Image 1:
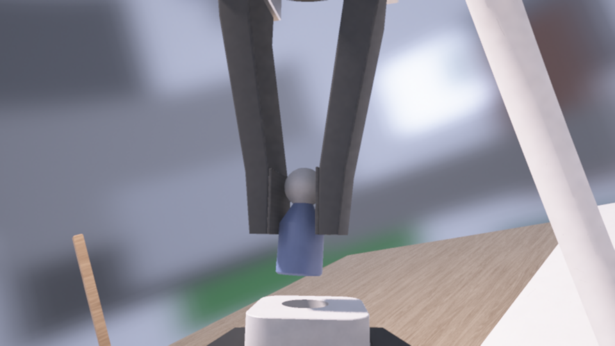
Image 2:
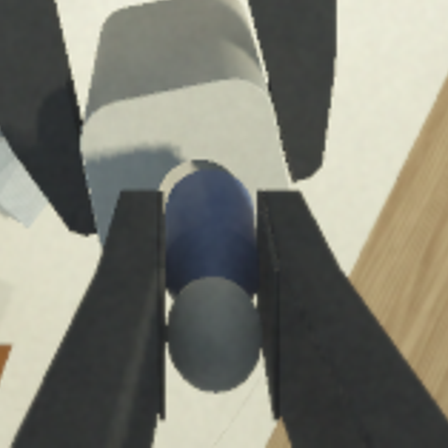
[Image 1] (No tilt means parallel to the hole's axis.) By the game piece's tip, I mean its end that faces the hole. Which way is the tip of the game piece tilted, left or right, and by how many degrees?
Left, 3 degrees

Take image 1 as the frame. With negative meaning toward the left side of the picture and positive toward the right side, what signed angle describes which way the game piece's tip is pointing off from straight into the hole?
-3°

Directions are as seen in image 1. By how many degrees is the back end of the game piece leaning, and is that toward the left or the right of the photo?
3°, toward the right.

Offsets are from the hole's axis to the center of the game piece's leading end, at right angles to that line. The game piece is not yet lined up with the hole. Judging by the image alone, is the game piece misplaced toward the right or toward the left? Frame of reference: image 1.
Toward the left

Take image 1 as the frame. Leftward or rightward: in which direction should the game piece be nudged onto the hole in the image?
Rightward

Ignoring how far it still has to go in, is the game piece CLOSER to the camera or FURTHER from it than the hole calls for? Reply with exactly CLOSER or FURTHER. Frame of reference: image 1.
CLOSER

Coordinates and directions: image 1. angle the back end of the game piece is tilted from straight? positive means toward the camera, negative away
-3°

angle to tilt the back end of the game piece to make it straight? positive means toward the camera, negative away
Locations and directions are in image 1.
+3°
